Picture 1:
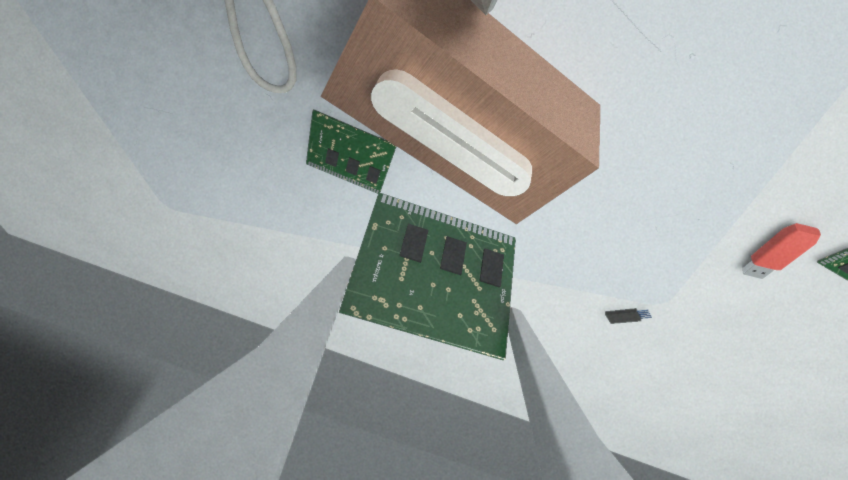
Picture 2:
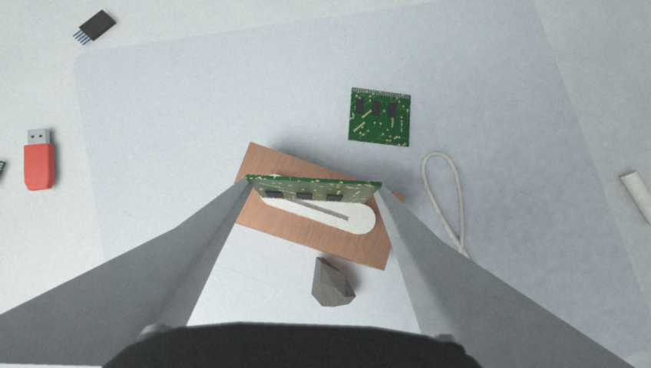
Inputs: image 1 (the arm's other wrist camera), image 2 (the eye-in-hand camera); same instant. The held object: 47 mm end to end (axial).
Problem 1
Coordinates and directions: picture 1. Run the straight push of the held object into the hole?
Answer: No. Swing the held object's back end 4 deg left, pivoting on its leading end. Roll it 15 deg clockwise, as seen from its back end. Shift the held object 0.9 mm left and 2.1 mm farther from the camera. Then push it straight in.
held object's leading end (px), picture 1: (448, 216)
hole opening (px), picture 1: (466, 146)
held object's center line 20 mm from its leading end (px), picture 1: (439, 261)
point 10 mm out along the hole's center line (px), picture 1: (461, 162)
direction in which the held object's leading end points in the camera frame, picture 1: [0.17, -0.80, 0.57]
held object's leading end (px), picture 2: (313, 199)
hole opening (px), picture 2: (309, 205)
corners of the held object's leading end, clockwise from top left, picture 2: (263, 195), (362, 200), (362, 203), (263, 198)
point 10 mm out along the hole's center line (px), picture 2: (310, 203)
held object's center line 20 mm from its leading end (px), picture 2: (313, 192)
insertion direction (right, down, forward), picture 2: [-0.13, 0.17, 0.98]
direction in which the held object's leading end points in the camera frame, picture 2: [-0.06, 0.19, 0.98]
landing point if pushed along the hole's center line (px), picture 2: (308, 208)
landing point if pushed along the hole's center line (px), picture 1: (469, 143)
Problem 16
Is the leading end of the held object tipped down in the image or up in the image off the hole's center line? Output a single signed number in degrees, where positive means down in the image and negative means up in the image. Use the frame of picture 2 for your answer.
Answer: +1
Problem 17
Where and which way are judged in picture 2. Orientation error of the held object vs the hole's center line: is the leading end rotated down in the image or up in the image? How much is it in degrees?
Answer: 1 deg down
